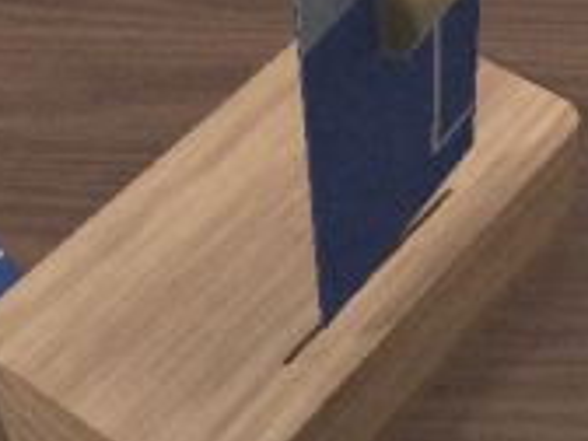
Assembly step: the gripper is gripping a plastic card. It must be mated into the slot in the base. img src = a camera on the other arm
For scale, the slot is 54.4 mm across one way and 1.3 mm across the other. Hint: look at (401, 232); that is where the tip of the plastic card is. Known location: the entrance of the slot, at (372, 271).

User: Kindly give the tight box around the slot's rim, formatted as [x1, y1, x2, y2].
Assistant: [285, 189, 451, 361]
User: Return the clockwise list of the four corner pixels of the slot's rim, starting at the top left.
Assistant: (446, 189), (451, 192), (290, 361), (285, 358)
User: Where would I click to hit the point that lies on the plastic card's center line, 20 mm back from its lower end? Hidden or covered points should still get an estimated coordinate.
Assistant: (400, 167)
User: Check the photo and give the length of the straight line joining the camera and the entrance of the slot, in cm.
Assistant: 31.3 cm
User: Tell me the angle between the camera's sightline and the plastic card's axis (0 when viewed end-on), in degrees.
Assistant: 38
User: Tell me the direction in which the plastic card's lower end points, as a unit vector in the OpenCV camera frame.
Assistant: [-0.03, 0.65, 0.76]
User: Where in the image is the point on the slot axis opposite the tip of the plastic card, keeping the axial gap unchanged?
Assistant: (371, 245)
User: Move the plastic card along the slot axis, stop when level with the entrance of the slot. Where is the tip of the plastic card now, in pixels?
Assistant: (401, 258)
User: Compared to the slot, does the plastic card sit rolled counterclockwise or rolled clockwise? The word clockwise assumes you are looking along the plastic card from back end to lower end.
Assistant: counterclockwise
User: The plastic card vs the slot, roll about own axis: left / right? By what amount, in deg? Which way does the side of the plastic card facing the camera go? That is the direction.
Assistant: 4 deg right
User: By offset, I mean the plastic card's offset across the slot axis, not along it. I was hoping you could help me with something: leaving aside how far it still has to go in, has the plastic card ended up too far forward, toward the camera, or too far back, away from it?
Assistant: back
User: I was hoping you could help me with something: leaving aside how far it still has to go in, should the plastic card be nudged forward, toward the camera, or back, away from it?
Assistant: forward
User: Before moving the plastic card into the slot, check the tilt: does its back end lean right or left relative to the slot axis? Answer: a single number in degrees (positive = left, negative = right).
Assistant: 0
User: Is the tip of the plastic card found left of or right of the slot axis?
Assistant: right
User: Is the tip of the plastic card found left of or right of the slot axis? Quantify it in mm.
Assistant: 5.9 mm right
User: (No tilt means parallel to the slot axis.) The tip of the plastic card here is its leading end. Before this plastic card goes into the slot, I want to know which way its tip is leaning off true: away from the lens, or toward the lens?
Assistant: Away from the lens
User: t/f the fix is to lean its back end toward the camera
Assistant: false
